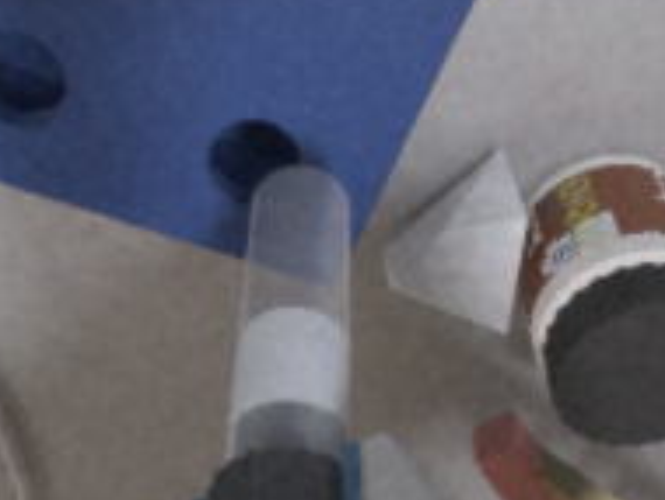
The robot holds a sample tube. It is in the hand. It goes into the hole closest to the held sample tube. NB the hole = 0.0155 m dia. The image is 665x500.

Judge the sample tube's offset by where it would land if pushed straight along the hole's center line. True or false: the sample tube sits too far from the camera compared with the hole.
False

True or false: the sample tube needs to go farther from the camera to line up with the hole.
True

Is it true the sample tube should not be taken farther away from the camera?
No

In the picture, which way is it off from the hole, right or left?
right

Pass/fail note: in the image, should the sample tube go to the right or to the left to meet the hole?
To the left

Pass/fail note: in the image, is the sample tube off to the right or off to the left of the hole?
Off to the right

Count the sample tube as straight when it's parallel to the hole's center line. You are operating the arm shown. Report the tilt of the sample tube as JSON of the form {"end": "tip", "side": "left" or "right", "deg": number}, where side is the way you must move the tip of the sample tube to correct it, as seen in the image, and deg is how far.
{"end": "tip", "side": "left", "deg": 2}

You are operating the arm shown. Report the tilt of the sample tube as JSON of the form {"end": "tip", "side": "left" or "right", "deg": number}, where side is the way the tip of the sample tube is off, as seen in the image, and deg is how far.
{"end": "tip", "side": "right", "deg": 2}
